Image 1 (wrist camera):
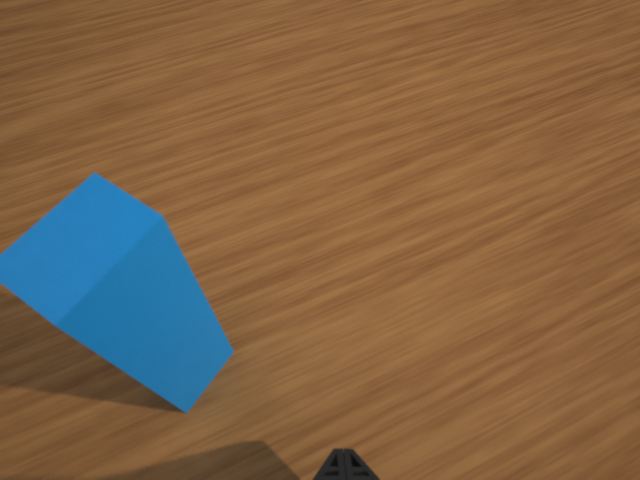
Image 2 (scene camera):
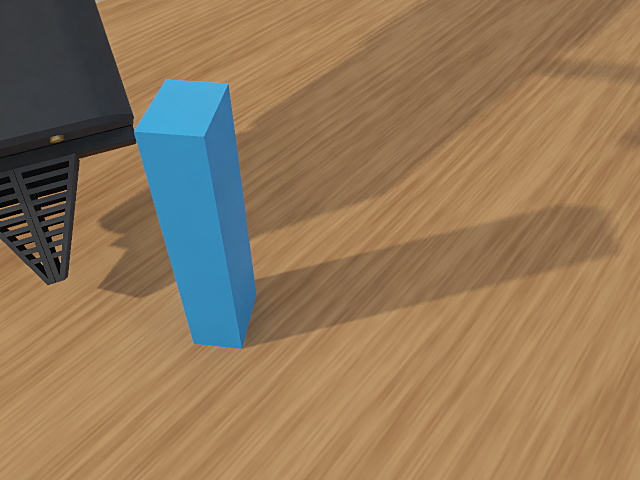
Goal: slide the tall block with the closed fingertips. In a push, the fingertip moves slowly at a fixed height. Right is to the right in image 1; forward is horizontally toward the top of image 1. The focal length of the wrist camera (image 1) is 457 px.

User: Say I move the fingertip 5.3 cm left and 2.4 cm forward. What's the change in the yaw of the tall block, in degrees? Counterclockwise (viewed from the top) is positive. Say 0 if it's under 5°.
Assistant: -27

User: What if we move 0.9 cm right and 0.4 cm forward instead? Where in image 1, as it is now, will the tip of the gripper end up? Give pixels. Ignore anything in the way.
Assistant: (371, 455)

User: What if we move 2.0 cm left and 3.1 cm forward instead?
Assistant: (280, 364)

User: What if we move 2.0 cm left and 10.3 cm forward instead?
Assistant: (286, 187)

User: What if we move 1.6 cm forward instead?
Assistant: (341, 414)
